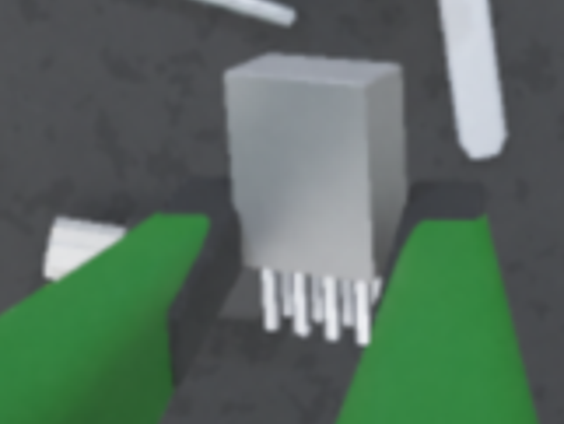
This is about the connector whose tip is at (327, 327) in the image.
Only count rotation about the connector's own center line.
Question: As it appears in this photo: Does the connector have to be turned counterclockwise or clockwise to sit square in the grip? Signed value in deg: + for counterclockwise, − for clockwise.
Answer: 18
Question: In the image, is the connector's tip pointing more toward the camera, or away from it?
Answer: Away
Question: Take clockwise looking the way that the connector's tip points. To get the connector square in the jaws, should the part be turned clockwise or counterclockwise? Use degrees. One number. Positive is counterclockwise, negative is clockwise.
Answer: 18
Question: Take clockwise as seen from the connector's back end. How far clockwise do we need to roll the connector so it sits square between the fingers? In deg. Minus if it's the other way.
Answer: -18
